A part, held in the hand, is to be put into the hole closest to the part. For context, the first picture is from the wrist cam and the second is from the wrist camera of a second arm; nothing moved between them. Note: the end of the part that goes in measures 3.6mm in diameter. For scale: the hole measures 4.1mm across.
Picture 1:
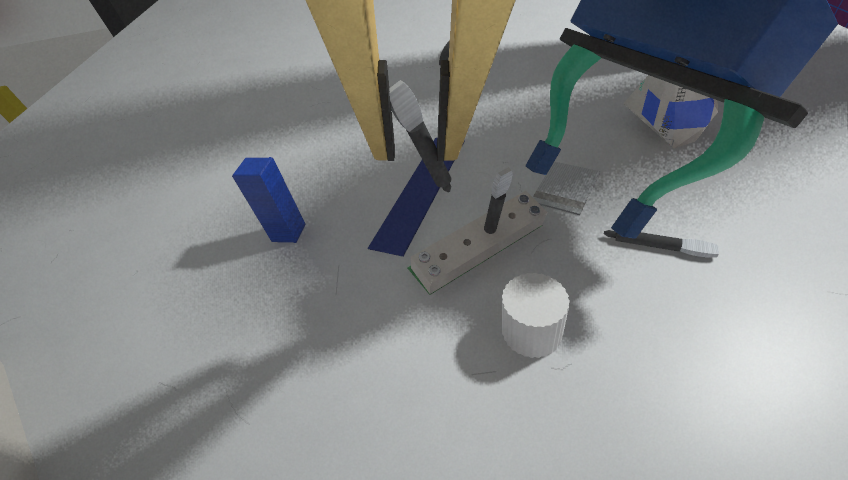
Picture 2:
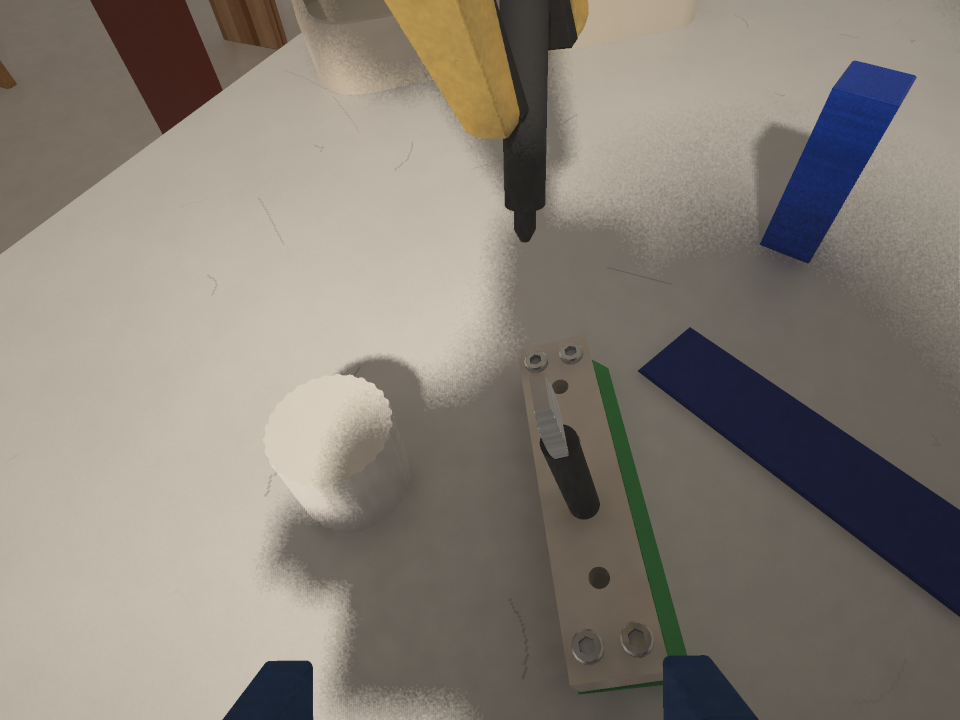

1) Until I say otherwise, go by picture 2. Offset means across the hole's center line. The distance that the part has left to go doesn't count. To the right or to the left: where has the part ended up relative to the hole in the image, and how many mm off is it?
To the right, 2 mm
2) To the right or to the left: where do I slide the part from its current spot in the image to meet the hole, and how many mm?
To the left, 2 mm
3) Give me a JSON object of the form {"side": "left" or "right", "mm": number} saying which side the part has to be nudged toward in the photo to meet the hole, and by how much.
{"side": "left", "mm": 2}
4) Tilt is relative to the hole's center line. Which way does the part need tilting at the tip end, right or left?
Right
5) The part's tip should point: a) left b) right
b
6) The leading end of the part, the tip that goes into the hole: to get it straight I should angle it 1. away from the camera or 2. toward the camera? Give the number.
1
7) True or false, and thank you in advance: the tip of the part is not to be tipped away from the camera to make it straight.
False
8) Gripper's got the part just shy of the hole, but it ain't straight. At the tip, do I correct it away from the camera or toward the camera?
Away
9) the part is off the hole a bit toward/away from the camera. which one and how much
toward, 2 mm
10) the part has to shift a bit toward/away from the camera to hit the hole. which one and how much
away, 2 mm
